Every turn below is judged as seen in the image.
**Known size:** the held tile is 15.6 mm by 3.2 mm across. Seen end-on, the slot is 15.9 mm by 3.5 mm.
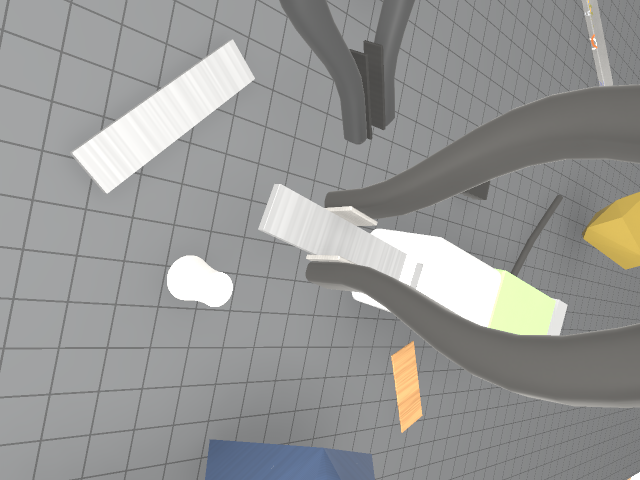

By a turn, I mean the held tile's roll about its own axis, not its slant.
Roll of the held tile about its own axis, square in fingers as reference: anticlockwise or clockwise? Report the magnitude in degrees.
5.9° clockwise
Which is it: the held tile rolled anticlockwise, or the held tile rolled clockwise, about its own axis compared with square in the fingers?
Clockwise
